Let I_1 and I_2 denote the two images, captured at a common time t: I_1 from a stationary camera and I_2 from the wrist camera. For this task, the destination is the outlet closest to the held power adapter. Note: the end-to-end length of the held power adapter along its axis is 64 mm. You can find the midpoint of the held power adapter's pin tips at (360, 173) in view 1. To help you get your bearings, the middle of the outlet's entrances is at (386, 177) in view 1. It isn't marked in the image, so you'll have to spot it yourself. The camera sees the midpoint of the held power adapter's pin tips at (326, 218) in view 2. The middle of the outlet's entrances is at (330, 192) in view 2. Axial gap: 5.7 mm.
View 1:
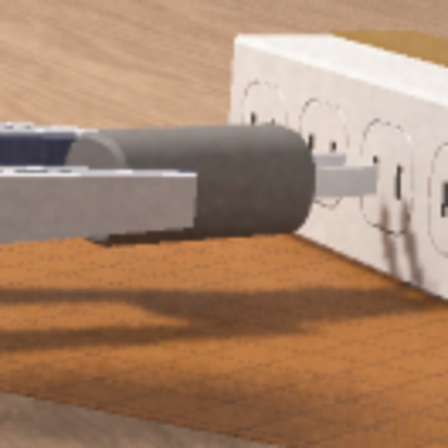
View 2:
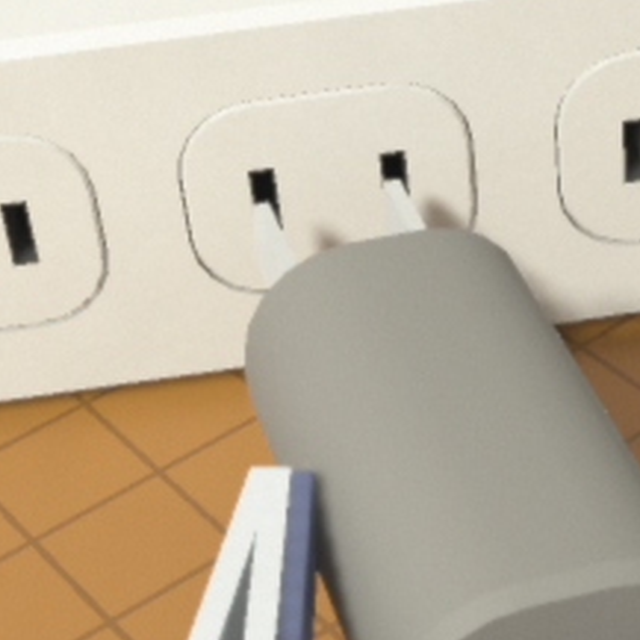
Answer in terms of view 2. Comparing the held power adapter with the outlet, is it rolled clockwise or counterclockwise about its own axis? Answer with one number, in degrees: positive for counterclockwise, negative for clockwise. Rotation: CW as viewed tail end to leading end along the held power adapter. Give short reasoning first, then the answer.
Across its leading end, its midline runs from (253, 231) to (398, 205)
Matched to the outlet, that would run from (253, 236) to (397, 200)
So it's rolled about 4° clockwise
So: -4
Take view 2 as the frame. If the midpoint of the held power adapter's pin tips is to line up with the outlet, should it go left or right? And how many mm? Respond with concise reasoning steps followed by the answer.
Leading end at (326, 218), outlet at (330, 192)
Gap along the axis ≈ 5.7 mm
Pushed straight in, it lands at (321, 185)
Its miss has a component of 7.9 px left
Scale that way ≈ 10.33 px/mm
Offset = 7.9 / 10.33 = 0.8 mm
So: Right, 0.8 mm
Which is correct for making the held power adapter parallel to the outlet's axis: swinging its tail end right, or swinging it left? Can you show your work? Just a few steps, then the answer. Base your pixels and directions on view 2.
Leading end at (326, 218)
50 mm back along its center line: (501, 566)
If it were straight, that would be at (379, 592)
The difference has a component of 124.0 px right
At about 13.26 px/mm, that's 124.0 / 13.26 = 9.4 mm
Its tail end leans asin(9.4 / 50) = 11° that way, so its leading end points left
So: Left
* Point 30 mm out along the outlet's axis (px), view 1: (254, 180)
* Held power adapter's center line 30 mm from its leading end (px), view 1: (239, 180)
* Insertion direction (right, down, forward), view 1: [0.84, 0.06, 0.53]
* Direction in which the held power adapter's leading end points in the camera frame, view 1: [0.73, 0.05, 0.68]
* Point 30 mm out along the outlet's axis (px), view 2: (359, 386)
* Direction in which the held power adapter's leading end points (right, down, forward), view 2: [-0.31, -0.52, 0.80]
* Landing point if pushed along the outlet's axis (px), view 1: (385, 172)
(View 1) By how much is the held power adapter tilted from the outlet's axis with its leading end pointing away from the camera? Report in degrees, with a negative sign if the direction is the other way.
11
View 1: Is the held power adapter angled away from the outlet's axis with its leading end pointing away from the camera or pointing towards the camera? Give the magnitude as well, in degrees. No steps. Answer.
Away, 11°
